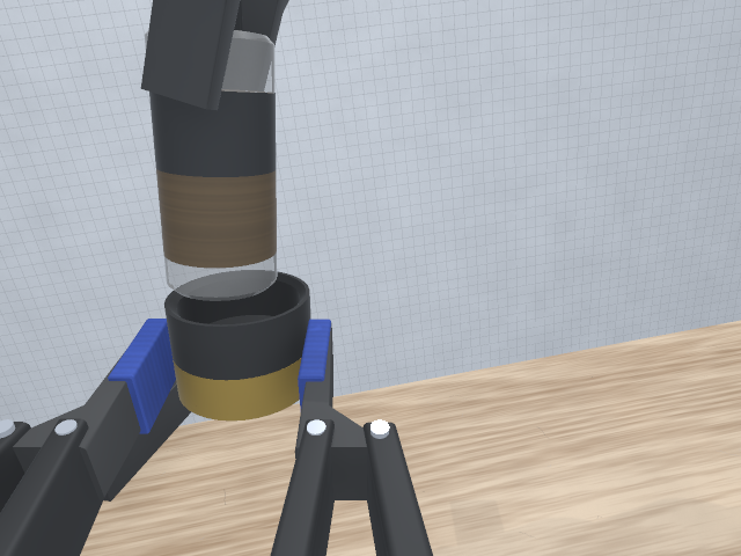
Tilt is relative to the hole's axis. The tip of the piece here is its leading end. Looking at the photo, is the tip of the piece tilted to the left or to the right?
To the left.
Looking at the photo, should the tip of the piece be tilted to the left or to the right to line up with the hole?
To the right.
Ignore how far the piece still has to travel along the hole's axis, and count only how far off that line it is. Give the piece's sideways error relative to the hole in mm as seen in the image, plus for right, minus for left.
-4.5 mm
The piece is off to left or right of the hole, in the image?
Left
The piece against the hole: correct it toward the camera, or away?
toward the camera
